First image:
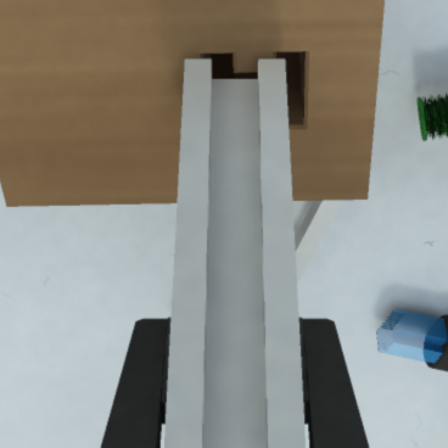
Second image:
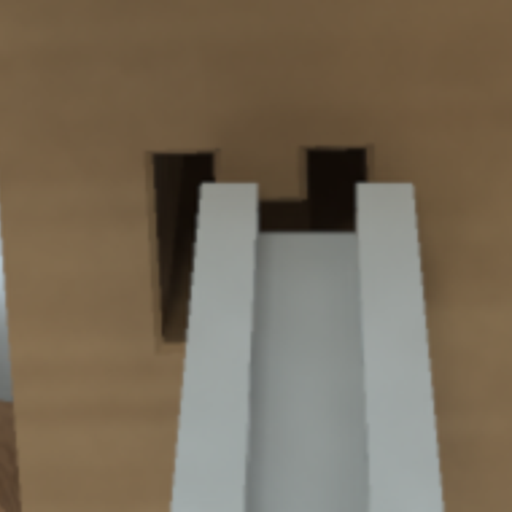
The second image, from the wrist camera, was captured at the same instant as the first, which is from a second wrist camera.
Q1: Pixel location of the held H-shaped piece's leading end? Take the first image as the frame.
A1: [234, 96]

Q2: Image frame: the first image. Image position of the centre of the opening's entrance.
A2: [255, 92]

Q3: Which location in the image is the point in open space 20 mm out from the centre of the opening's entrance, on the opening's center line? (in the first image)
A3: [257, 180]

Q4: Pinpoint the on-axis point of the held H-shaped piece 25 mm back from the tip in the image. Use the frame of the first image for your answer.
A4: [234, 210]

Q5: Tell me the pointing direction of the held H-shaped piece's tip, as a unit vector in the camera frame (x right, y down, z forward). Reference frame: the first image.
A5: [0.00, -0.69, 0.72]

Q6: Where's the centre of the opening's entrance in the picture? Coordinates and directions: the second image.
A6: [263, 250]

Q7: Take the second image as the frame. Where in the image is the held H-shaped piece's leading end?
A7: [307, 276]

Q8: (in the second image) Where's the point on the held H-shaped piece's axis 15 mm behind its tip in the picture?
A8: [307, 382]

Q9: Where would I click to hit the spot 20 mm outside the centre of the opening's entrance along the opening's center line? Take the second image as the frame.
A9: [257, 391]

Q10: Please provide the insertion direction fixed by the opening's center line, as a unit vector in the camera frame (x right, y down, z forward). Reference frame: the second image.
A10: [0.00, -0.30, 0.95]

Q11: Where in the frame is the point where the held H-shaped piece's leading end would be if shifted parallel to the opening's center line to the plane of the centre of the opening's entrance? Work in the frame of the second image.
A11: [307, 263]

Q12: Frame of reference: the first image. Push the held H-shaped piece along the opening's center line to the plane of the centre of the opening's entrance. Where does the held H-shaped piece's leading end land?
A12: [234, 87]

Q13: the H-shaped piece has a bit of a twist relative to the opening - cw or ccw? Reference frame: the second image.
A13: cw

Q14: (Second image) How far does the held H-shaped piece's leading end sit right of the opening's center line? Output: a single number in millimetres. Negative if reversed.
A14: +3.4

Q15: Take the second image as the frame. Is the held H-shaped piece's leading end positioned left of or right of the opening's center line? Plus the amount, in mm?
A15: 3.4 mm right

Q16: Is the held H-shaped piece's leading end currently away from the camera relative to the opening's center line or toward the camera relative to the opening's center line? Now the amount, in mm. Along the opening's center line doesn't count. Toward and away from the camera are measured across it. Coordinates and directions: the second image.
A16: 1.0 mm away
